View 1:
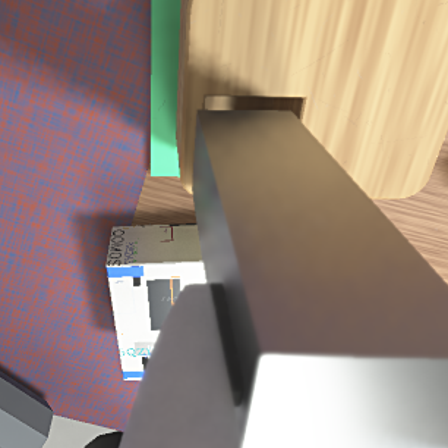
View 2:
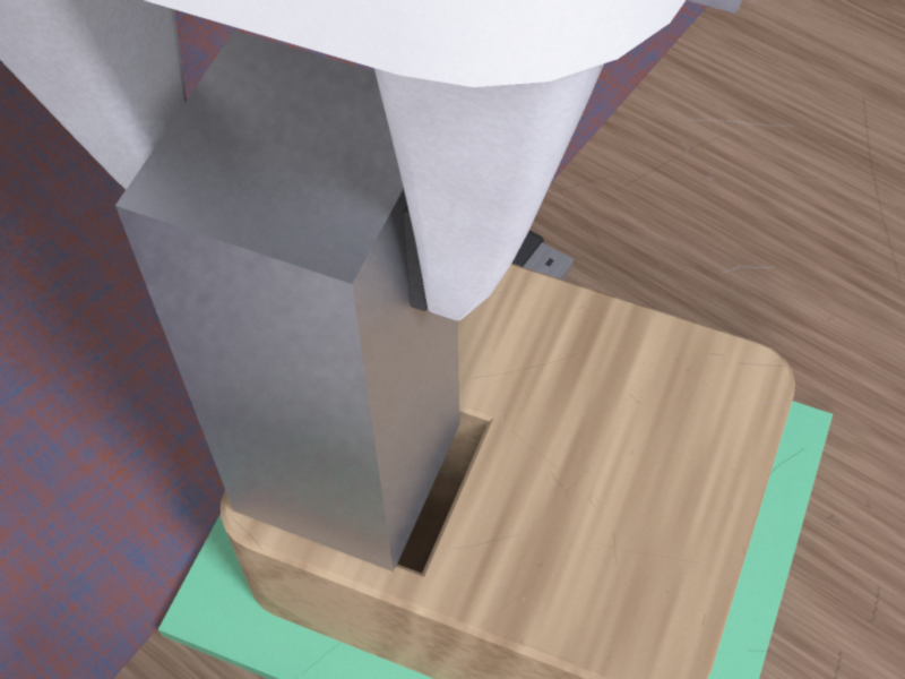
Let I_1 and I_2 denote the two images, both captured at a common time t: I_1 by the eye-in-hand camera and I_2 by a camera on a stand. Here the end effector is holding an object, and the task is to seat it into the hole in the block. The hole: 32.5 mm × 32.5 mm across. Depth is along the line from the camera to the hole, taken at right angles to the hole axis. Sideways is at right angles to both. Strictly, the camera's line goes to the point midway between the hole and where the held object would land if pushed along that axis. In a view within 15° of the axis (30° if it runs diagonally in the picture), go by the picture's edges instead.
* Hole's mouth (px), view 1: [249, 142]
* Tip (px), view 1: [238, 152]
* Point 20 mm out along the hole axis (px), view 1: [263, 170]
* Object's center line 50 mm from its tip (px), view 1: [279, 248]
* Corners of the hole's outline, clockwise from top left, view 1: [205, 96], [304, 98], [288, 183], [199, 182]
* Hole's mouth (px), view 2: [374, 463]
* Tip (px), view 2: [348, 466]
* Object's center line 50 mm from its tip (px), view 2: [321, 318]
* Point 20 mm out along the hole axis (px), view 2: [366, 411]
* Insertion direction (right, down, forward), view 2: [0.01, 0.53, 0.85]
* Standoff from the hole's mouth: 1.7 mm
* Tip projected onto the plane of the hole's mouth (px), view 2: [349, 471]
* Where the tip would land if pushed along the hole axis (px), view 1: [237, 150]
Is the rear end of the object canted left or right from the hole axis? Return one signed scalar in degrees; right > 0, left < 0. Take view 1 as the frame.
0
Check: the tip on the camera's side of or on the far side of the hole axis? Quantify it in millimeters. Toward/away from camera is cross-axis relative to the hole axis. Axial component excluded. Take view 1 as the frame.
Far side, 1.0 mm
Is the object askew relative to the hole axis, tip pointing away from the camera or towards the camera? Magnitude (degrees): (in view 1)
0°
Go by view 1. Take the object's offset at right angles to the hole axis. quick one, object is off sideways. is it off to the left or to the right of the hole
to the left
